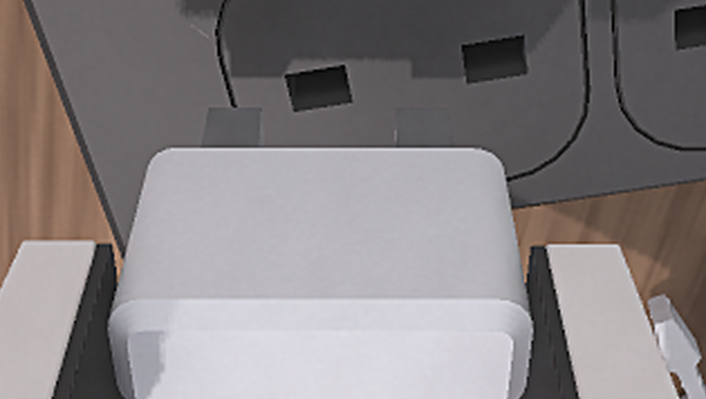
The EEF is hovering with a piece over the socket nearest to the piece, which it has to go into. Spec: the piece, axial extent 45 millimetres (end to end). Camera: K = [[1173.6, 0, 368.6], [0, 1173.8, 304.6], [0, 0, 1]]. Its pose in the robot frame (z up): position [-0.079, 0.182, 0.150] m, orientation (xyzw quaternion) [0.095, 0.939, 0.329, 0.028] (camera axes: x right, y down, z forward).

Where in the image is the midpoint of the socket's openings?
(406, 74)
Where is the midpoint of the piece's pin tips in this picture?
(329, 120)
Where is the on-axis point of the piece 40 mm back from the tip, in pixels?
(322, 336)
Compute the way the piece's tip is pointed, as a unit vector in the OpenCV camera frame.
[-0.01, -0.62, 0.78]
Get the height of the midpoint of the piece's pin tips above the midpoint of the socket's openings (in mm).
8 mm
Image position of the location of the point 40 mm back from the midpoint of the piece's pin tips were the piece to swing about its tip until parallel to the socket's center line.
(322, 336)
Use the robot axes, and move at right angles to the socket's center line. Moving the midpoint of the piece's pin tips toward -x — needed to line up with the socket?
yes
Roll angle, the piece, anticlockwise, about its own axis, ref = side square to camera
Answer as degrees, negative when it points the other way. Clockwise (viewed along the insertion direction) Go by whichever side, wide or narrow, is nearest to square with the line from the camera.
+2
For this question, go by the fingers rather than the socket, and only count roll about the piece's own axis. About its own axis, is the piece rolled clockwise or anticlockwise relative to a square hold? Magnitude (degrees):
0°
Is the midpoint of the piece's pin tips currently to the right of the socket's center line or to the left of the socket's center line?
left
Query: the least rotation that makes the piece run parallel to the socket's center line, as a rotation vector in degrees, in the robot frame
[0, 0, 0]
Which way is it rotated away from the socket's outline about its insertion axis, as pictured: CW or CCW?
CW
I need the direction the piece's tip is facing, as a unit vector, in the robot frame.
[0.00, 0.00, -1.00]
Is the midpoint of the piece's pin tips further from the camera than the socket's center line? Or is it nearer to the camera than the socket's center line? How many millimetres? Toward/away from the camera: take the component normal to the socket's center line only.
further, 2 mm
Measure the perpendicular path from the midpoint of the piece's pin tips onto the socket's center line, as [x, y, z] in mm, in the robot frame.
[-9.6, 0.0, 0.0]
